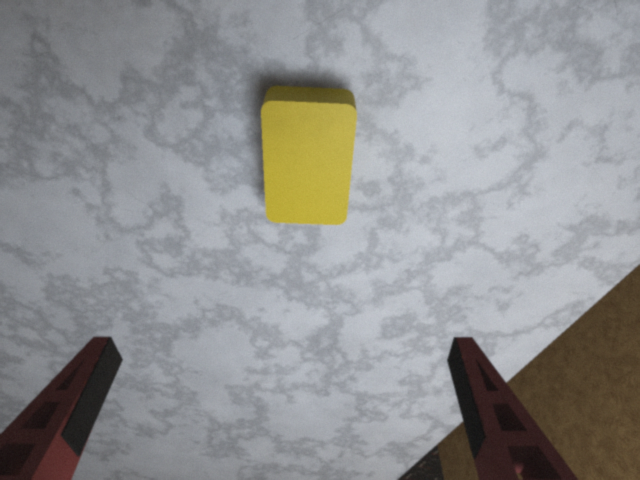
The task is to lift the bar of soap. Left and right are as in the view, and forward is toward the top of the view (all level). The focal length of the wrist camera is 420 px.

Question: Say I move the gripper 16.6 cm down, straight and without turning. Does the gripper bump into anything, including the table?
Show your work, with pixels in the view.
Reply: Path of the gripper's tip: [282, 348] to [304, 119]
Height above the table: 15.9 cm to -0.6 cm
After 16.0 cm, a finger hits the table at [386, 131].
Answer: Yes
